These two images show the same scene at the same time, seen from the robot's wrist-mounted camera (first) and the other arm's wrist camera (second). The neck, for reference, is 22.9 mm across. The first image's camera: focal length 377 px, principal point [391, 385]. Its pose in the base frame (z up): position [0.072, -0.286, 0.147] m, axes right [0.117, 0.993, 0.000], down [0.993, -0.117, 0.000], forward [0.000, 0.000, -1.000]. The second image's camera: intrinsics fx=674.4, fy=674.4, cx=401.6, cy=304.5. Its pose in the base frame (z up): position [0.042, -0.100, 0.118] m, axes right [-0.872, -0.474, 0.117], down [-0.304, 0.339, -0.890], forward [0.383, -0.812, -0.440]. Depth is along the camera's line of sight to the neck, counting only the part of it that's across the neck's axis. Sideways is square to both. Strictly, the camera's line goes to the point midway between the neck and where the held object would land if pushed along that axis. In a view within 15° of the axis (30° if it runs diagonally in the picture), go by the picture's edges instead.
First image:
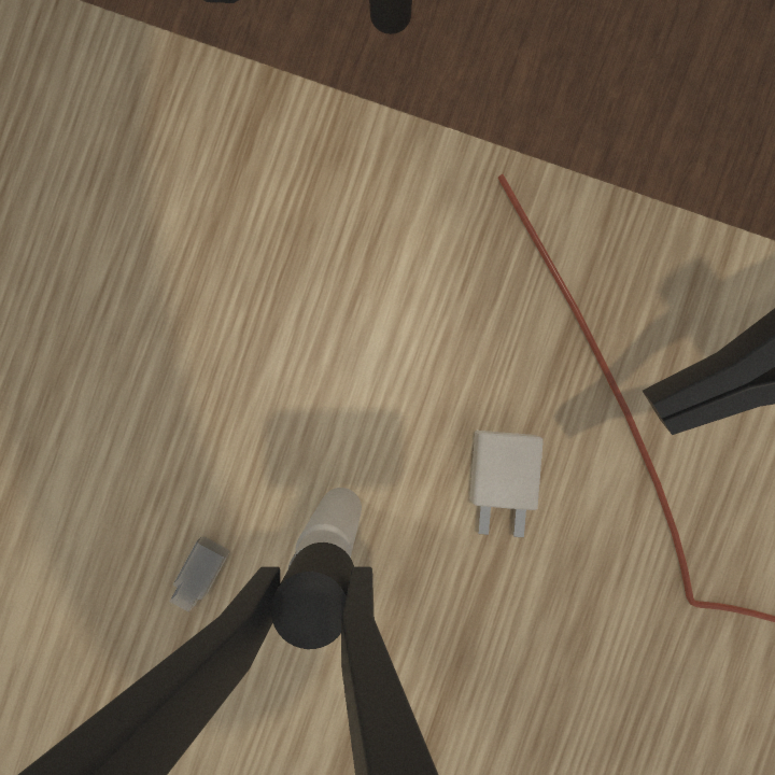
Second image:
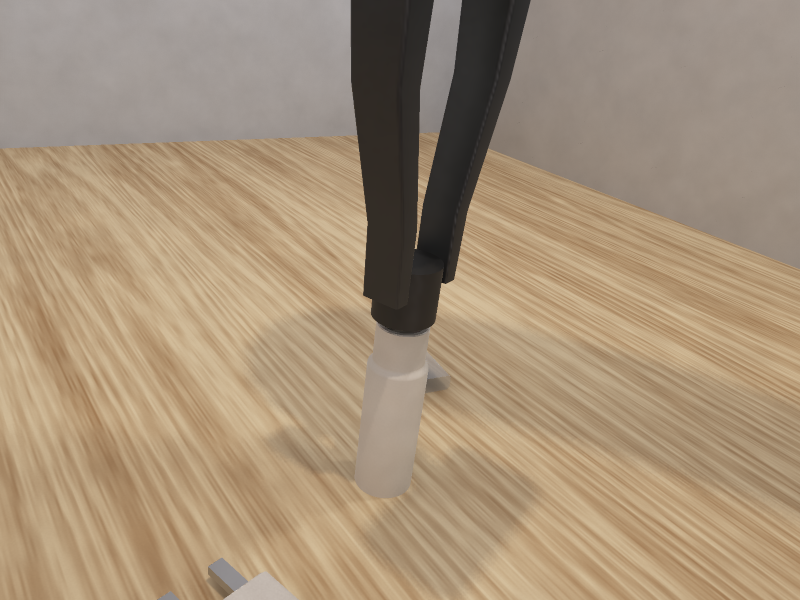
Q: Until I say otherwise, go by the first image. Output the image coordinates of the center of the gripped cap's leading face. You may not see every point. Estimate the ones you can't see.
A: [322, 574]
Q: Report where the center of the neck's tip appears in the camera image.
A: [314, 572]
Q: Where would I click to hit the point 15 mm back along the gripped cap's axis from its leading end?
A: [315, 595]
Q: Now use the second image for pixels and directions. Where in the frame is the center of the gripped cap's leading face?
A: [403, 315]
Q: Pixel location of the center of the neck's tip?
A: [403, 322]
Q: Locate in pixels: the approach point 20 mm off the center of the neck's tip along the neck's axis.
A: [409, 279]
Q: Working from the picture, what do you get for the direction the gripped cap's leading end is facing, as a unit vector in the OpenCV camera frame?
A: [-0.12, 0.89, 0.44]
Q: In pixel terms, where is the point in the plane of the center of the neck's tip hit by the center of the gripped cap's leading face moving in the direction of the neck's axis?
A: [401, 328]
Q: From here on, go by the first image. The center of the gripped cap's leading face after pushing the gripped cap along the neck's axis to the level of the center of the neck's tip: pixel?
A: [325, 567]
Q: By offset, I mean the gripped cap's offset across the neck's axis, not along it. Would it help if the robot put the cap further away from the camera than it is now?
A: Yes
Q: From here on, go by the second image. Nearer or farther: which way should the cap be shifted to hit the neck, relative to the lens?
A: Farther
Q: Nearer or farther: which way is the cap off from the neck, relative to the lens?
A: Nearer
